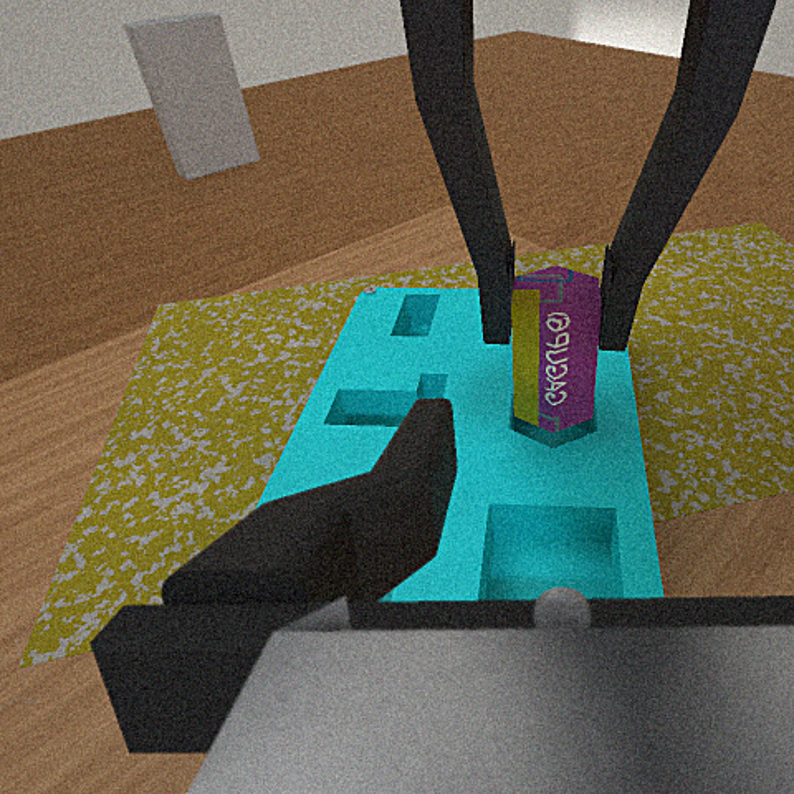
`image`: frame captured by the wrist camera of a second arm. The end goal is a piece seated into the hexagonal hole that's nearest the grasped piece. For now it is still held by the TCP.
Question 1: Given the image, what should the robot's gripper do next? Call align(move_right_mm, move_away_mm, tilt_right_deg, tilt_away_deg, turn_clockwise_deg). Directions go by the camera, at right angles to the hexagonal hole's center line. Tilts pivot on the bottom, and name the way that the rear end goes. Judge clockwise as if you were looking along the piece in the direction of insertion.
align(0.0, 0.8, 0, 0, 0)
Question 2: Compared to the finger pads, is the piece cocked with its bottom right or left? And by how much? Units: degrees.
3° right
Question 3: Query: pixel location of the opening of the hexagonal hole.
x=553, y=412
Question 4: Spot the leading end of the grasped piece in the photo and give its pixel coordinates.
x=553, y=401
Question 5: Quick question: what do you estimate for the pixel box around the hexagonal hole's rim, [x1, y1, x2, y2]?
[511, 383, 594, 444]
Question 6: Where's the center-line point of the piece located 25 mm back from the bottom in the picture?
x=554, y=354
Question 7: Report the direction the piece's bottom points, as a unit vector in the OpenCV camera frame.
[0.02, 0.79, 0.62]
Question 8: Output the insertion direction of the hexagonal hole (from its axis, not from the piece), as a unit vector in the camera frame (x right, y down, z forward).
[0.02, 0.79, 0.62]
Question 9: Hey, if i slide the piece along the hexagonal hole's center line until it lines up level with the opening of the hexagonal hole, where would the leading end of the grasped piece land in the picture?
x=552, y=413
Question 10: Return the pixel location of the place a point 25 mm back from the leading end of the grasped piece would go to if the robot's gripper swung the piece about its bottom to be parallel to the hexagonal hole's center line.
x=554, y=354
